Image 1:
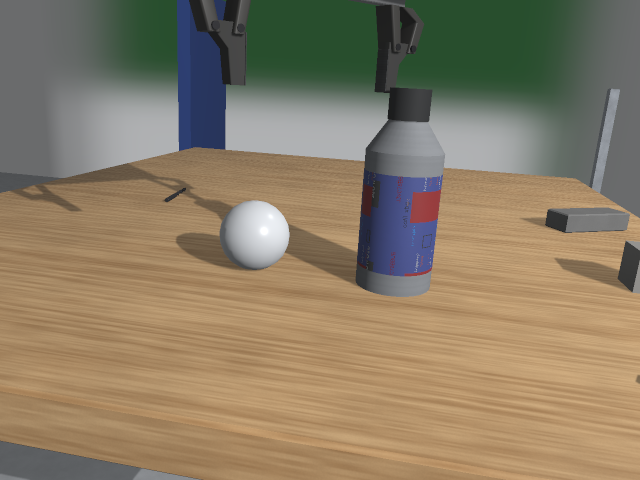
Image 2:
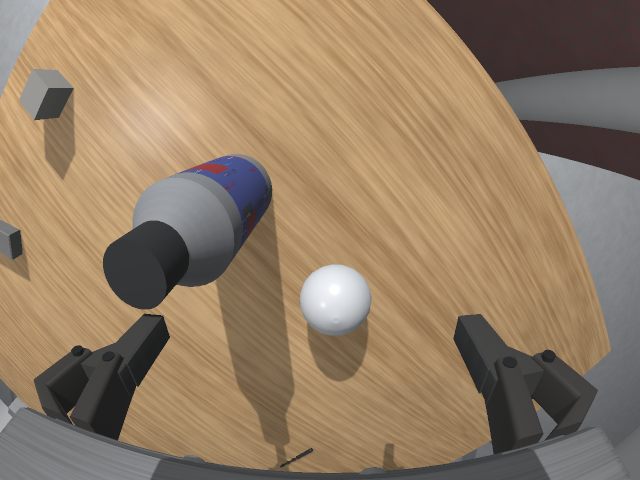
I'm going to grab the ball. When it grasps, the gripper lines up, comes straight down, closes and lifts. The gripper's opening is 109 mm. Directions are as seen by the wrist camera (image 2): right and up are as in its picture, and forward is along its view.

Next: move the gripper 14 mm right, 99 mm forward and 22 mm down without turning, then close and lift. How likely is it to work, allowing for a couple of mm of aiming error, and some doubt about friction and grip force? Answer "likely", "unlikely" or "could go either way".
unlikely

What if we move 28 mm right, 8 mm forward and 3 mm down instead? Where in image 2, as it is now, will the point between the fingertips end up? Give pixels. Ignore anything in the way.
[381, 333]

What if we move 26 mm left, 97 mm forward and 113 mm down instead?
[278, 435]

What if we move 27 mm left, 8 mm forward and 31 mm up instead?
[233, 244]

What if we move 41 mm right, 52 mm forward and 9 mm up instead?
[389, 285]
